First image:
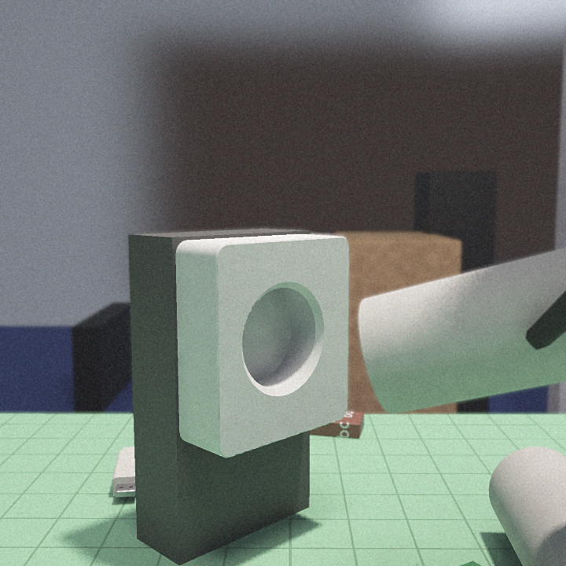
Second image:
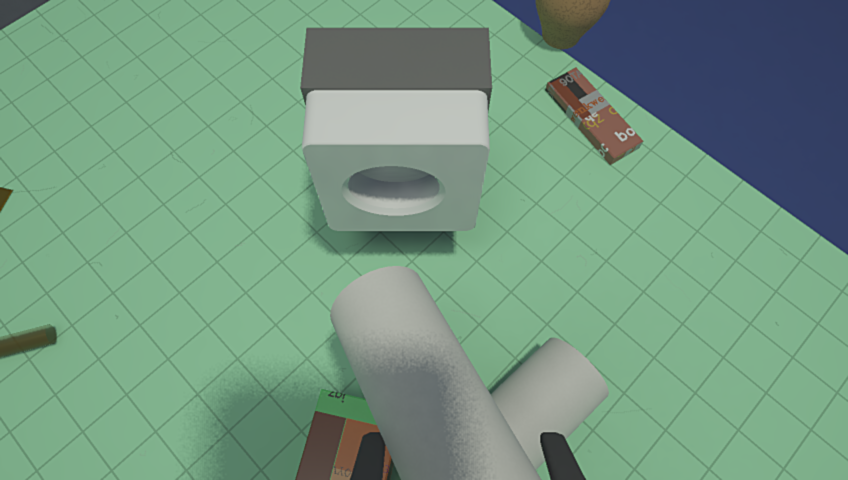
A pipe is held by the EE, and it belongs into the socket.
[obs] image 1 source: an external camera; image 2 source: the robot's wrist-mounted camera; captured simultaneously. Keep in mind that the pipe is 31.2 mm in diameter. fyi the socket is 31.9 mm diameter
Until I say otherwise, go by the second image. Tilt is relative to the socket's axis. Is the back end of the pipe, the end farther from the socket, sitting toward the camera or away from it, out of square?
Toward the camera
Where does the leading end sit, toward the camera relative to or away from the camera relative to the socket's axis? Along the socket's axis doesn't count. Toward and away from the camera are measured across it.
toward
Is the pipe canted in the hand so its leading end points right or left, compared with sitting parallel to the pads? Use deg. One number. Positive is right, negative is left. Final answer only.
-25.3
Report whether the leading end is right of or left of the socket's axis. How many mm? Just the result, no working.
left, 4.4 mm
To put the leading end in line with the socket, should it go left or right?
right
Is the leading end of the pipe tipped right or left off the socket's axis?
left
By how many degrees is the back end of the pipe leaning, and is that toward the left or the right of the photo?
24.0°, toward the right.
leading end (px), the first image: (379, 355)
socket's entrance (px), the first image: (285, 339)
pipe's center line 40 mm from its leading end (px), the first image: (534, 321)
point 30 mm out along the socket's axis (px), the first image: (360, 354)
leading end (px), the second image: (377, 301)
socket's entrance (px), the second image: (393, 192)
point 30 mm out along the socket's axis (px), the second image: (391, 273)
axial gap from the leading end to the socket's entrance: 40.0 mm
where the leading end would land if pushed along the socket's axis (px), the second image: (380, 189)
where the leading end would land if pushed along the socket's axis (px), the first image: (275, 334)
